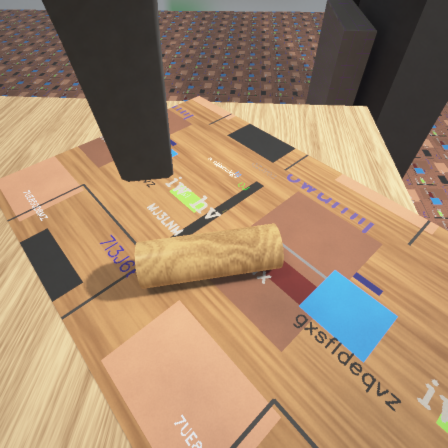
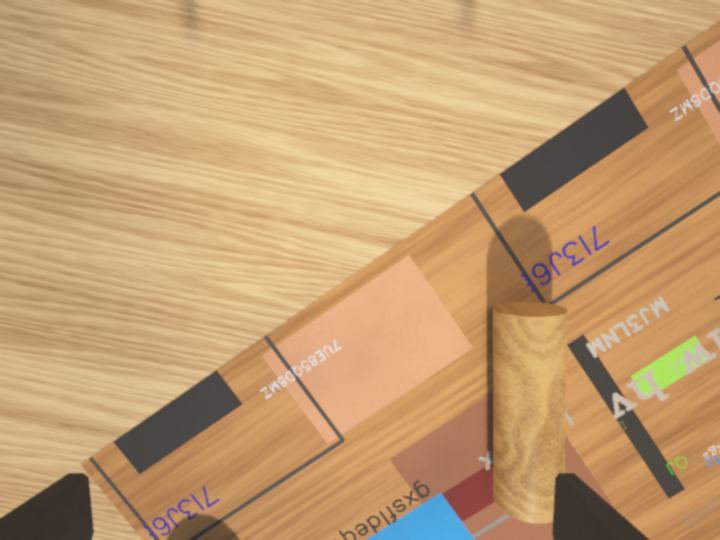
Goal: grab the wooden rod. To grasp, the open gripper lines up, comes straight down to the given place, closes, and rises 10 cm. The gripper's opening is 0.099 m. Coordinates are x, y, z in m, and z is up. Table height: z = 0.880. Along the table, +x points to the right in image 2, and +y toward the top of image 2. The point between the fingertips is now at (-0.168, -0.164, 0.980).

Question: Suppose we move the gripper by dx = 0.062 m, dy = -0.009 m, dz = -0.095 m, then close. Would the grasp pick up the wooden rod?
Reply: Yes.

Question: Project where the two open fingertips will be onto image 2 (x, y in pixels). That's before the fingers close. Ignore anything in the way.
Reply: (371, 379) and (599, 378)

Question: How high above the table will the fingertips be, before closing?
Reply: 0.005 m

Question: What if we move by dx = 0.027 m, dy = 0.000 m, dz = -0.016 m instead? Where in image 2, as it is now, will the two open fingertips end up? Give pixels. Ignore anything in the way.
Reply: (238, 463) and (634, 463)

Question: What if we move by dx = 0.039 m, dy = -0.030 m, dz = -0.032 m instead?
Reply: (298, 528) and (634, 529)

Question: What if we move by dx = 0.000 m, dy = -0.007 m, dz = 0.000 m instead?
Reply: (93, 533) and (551, 535)

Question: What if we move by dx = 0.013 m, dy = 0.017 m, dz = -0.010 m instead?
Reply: (169, 408) and (596, 407)

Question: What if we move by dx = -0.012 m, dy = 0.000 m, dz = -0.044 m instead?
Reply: (141, 411) and (453, 411)

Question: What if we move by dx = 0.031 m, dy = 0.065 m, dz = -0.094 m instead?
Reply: (297, 209) and (537, 207)
